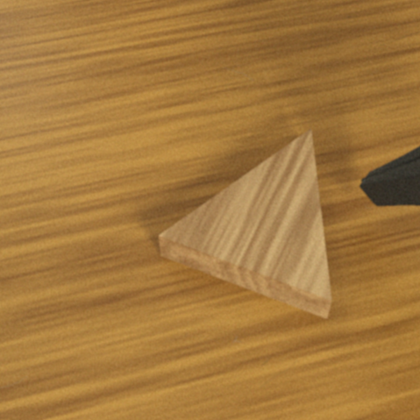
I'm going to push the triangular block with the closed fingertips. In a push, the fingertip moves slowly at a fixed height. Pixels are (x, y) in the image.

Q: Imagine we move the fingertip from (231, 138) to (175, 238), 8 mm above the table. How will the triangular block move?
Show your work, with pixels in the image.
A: In the image, it goes mostly down.
The center of mass is at (266, 227).
The push's line passes left of the center of mass.
Pushing down, left of the center of mass, turns it counterclockwise.
Answer: It slides, and turns counterclockwise by about 20° (seen from above).
